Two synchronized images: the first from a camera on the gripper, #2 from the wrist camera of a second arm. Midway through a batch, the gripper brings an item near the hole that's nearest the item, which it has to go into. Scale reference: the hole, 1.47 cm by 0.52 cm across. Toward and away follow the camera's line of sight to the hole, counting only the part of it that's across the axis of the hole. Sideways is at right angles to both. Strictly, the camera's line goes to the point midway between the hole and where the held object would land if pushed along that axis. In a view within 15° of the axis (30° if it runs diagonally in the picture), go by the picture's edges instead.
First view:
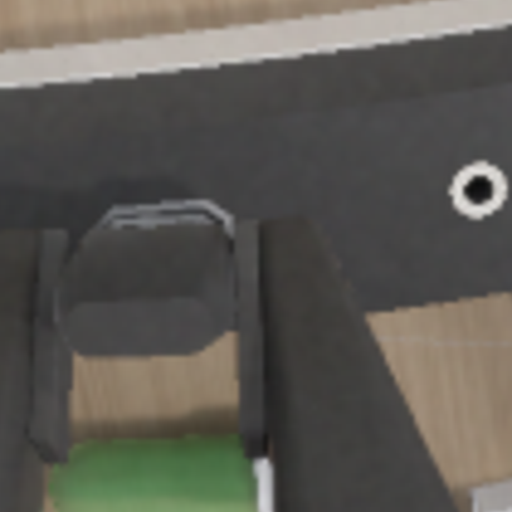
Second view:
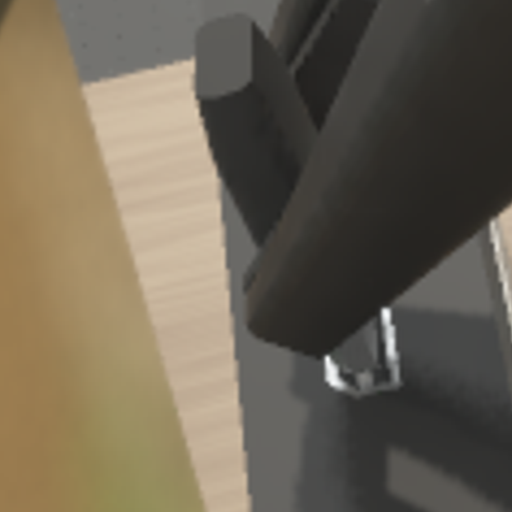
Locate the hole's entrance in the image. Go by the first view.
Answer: [162, 231]
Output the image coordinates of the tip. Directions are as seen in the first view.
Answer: [161, 235]
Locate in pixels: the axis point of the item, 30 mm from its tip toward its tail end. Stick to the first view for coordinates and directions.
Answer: [141, 315]
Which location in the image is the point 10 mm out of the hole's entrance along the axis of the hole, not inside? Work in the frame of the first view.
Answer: [155, 262]
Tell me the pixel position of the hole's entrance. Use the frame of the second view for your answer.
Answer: [358, 339]
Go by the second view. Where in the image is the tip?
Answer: [354, 329]
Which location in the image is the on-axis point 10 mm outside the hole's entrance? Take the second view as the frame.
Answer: [332, 264]
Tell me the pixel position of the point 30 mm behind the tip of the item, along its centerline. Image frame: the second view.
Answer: [239, 88]
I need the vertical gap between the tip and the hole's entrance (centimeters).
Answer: 0.14 cm
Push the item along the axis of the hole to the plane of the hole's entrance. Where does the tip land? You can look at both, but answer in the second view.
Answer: [358, 339]
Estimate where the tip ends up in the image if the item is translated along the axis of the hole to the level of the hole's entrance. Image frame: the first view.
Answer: [162, 231]
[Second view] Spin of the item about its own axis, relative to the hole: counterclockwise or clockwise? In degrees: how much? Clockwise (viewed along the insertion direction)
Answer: Clockwise, 3°
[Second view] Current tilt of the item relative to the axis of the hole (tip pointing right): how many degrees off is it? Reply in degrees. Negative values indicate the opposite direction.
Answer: 5
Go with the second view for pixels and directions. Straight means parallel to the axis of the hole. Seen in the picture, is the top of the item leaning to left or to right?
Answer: left
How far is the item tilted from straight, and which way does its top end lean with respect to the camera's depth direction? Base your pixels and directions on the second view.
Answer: 3 degrees, top end away from the camera
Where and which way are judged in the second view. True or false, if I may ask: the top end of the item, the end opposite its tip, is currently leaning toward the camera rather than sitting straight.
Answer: False
